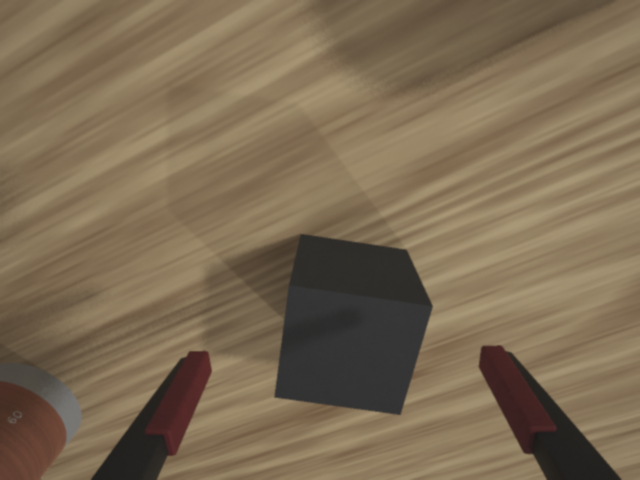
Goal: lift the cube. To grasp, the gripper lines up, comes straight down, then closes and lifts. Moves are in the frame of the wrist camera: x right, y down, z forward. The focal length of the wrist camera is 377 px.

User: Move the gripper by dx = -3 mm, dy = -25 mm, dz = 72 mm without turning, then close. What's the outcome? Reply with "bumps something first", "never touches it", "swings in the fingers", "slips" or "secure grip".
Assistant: slips

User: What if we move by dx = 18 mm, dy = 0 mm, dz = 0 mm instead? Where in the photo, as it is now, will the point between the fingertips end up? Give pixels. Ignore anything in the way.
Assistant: [405, 358]

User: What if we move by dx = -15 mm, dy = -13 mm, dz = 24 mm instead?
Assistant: [296, 298]

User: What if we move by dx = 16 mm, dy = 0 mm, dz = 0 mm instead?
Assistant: [398, 358]

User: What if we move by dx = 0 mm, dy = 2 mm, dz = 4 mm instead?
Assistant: [341, 360]

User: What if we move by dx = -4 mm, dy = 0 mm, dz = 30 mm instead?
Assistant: [326, 332]

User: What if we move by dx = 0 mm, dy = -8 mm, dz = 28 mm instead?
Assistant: [337, 311]

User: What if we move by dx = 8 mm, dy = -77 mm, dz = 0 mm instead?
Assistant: [371, 85]

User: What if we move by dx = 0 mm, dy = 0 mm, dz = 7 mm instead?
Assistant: [341, 351]
